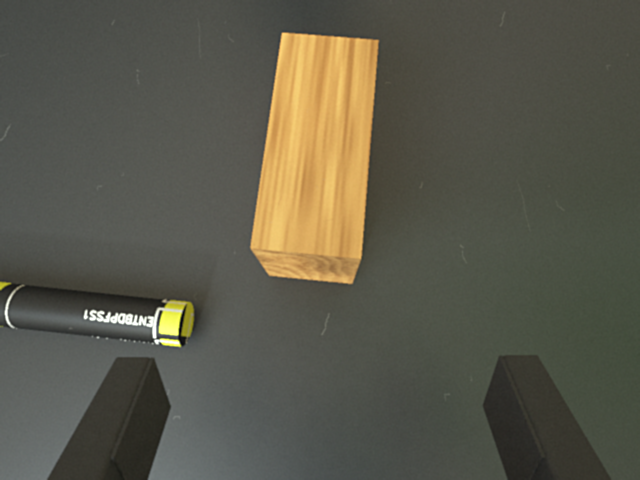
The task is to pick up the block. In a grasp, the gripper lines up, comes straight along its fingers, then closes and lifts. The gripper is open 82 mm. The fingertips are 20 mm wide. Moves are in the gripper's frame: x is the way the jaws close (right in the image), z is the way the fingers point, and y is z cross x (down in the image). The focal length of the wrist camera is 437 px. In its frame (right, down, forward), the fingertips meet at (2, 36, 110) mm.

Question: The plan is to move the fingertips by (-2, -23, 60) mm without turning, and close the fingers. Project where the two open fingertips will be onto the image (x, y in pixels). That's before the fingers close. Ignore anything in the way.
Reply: (194, 187) and (441, 185)

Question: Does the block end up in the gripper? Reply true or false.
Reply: true

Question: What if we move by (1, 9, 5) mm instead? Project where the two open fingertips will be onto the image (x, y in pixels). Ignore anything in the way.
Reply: (179, 388) and (481, 387)

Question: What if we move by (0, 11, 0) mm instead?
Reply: (172, 409) and (481, 408)

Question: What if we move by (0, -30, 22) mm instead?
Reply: (163, 235) and (487, 232)

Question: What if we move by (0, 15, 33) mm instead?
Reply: (202, 329) and (449, 327)
